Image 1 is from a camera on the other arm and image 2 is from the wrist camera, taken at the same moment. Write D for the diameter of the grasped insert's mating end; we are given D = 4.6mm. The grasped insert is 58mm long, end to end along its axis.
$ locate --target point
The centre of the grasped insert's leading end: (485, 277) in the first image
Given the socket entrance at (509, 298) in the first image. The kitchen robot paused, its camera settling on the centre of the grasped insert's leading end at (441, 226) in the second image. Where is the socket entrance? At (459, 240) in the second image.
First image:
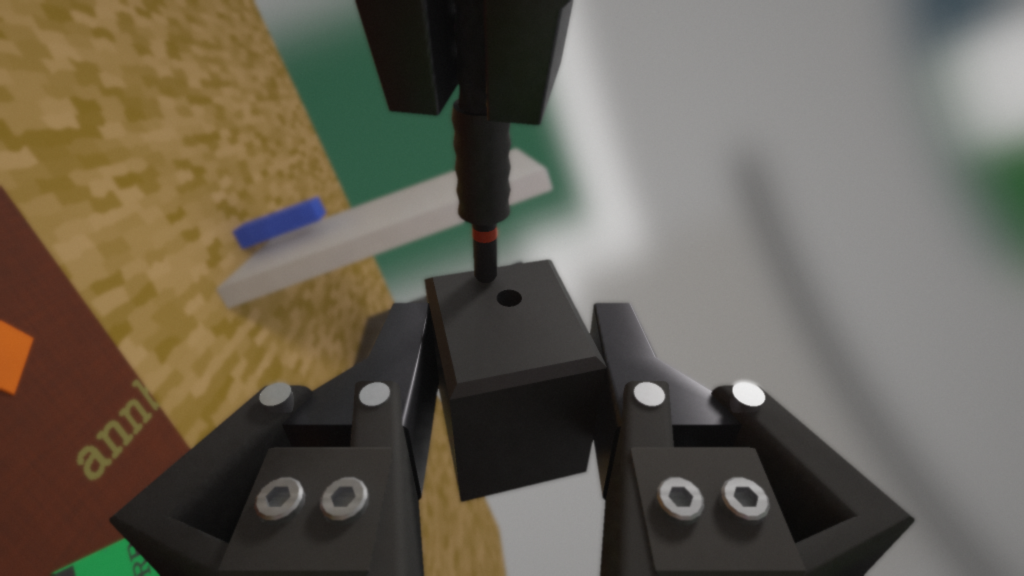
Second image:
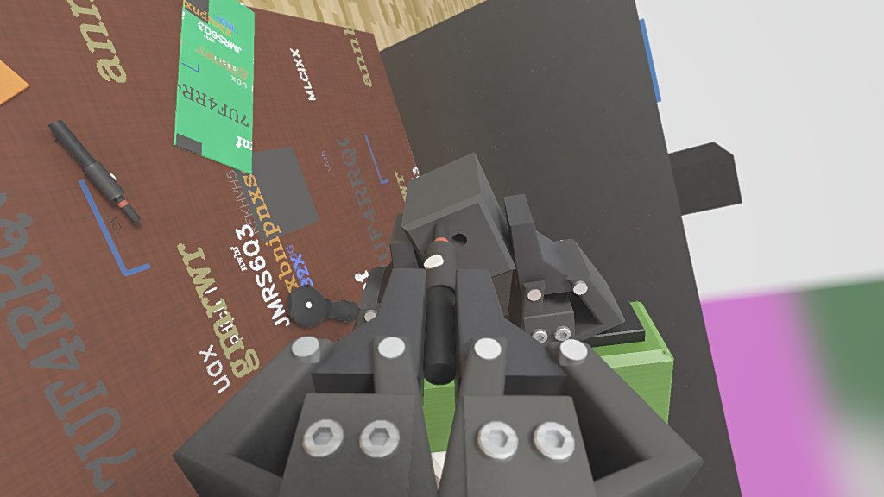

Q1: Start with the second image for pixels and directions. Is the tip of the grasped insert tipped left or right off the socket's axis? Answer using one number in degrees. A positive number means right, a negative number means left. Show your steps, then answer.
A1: Tip at (441, 226)
50 mm back along its center line: (439, 344)
If it were straight, that would be at (439, 344)
The difference has a component of 0.0 px right
At about 4.63 px/mm, that's 0.0 / 4.63 = 0.0 mm
Its back end leans asin(0.0 / 50) = 0° that way
Final answer: 0
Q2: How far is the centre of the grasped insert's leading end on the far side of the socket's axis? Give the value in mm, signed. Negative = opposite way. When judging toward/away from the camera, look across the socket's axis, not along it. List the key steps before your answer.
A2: The second image: tip at (441, 226), socket at (459, 240)
The first image: tip at (485, 277), socket at (509, 298)
Let g be the gap along the axis, d the offset away from the second image's camera, and s the offset to the right in the second image
s ≈ -5.5 mm
In the second image it looks -4.4 mm out along the axis: 0.53 g + 0.85 d + 0.03 s = -4.4
In the first image it looks 4.1 mm out along the axis: 0.74 g - 0.66 d - 0.1 s = 4.1
Solving: g = 0.2 mm, d = -5.1 mm
Final answer: -5.1
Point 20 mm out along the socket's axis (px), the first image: (510, 207)
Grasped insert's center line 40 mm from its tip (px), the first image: (480, 68)
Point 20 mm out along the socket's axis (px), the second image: (461, 278)
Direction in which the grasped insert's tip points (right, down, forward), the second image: [0.00, -0.55, 0.84]
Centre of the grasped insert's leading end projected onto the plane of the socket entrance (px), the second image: (441, 226)
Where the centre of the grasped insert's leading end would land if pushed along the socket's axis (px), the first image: (485, 277)
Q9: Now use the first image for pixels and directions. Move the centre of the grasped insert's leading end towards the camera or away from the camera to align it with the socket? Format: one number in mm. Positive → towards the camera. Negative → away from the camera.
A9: +6.0
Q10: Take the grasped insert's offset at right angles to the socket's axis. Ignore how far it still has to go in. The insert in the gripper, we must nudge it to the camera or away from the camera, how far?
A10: To the camera, 6.0 mm.
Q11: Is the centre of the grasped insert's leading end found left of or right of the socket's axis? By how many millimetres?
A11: Left, 4.5 mm
